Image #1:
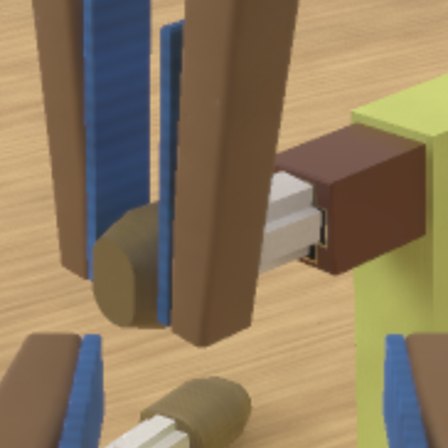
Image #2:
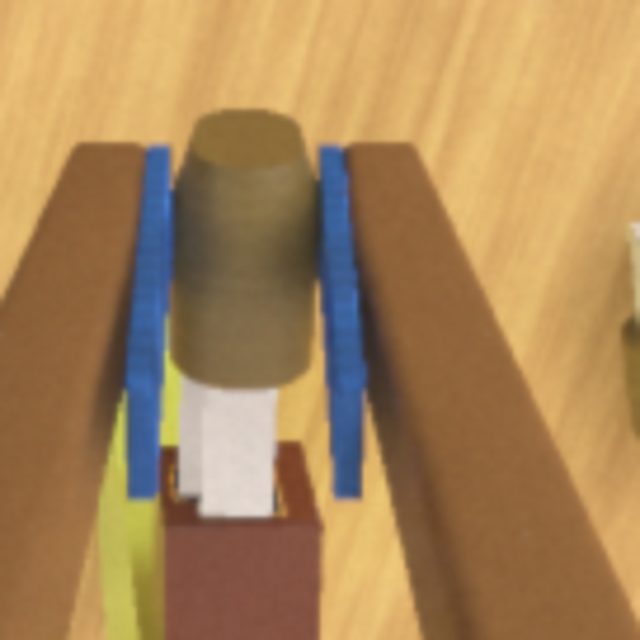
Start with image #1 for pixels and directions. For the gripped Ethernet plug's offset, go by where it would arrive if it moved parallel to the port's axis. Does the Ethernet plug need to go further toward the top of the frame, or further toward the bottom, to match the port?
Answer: Further toward the bottom
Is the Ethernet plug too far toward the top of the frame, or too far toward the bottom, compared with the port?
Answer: Too far toward the top
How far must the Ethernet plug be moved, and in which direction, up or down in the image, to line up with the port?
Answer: 0.8 mm down
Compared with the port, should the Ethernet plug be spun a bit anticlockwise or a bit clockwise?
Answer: anticlockwise
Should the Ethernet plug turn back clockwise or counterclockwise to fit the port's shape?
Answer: counterclockwise
